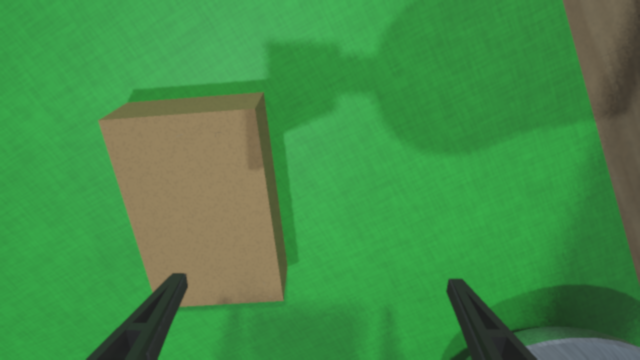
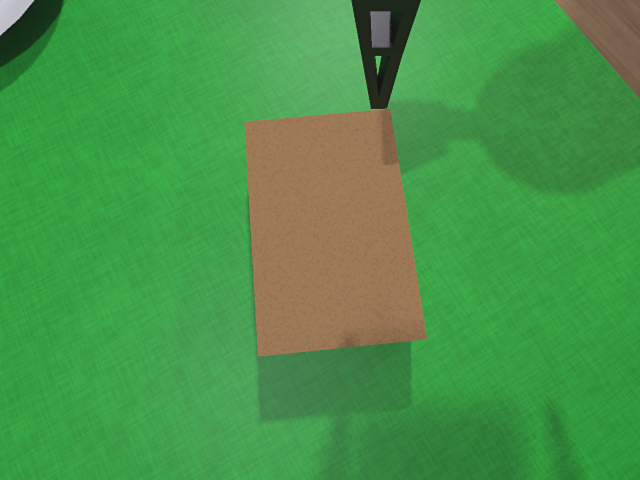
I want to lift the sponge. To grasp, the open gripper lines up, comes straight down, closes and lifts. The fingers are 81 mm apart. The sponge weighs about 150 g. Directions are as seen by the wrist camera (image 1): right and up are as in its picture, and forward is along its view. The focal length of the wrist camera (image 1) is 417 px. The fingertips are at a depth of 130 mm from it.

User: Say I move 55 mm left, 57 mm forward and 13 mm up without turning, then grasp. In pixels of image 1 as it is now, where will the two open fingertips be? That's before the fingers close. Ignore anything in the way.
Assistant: [105, 219] and [285, 223]

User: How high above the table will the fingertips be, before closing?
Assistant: 34 mm

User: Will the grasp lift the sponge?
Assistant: No

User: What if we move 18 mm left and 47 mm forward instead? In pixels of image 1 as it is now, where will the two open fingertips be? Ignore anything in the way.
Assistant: [180, 253] and [370, 256]

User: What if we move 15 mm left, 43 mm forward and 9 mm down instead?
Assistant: [184, 277] and [379, 281]

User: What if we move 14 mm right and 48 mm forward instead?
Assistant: [256, 253] and [446, 256]

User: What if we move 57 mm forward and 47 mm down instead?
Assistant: [227, 354] and [408, 357]

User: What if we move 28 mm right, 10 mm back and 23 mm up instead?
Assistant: [275, 206] and [556, 212]
